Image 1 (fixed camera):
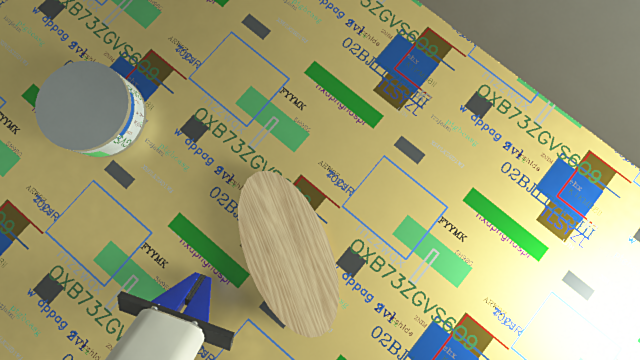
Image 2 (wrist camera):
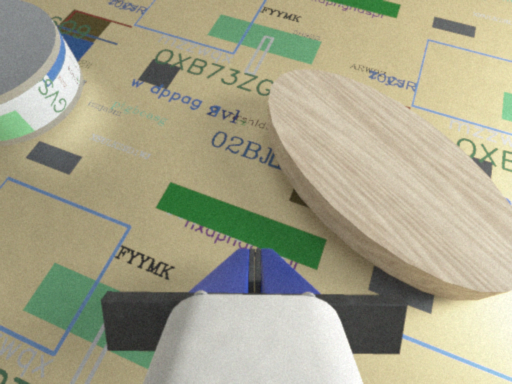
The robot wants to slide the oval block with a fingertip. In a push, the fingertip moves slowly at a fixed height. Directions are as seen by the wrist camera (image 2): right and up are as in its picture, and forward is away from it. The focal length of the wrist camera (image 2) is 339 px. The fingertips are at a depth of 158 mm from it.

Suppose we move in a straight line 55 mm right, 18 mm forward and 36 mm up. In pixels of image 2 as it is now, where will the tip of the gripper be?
[360, 181]

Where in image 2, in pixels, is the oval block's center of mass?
[377, 173]

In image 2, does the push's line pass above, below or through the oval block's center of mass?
Through it

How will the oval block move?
It slides along with almost no turn.

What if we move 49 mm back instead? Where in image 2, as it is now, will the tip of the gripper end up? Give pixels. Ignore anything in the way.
[254, 287]

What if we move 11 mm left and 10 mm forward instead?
[232, 254]
